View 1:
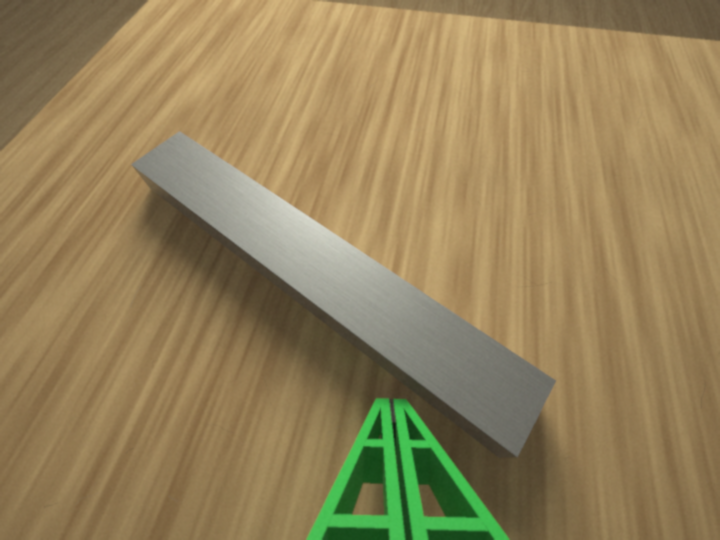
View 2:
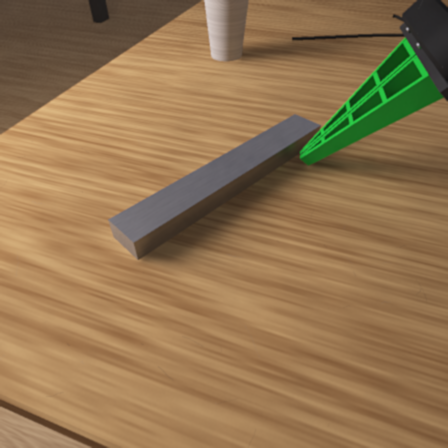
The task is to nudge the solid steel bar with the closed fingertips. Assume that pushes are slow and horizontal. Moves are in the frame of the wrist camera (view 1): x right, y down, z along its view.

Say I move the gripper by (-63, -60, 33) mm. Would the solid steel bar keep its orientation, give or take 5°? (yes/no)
yes
